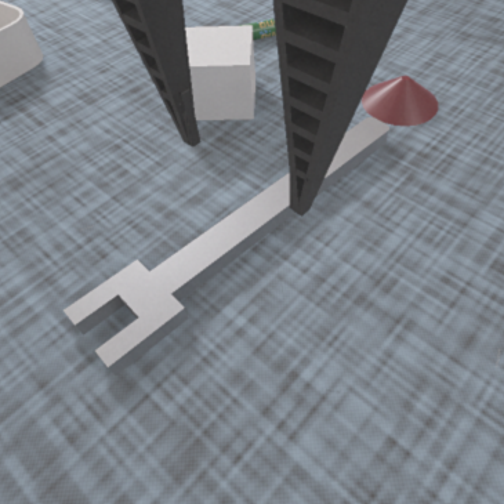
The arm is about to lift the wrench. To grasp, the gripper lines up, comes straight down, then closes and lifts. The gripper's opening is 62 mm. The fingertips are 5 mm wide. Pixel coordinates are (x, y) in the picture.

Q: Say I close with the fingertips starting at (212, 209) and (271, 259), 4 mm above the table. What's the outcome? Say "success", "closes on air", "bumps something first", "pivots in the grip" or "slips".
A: success
